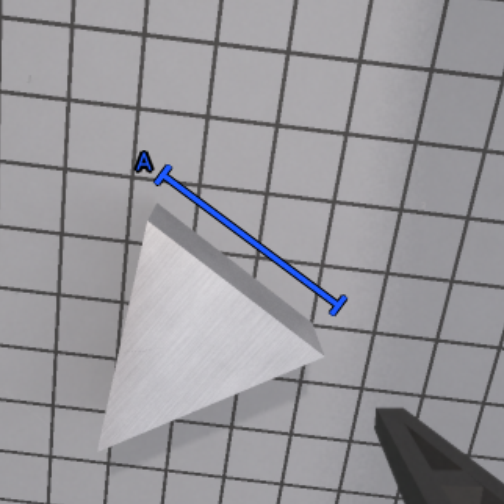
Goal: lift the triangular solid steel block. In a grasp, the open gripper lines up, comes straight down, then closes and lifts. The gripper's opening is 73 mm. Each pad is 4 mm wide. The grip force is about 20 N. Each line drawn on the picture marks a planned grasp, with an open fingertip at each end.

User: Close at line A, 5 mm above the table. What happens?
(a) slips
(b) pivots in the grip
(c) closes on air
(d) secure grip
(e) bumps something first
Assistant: c
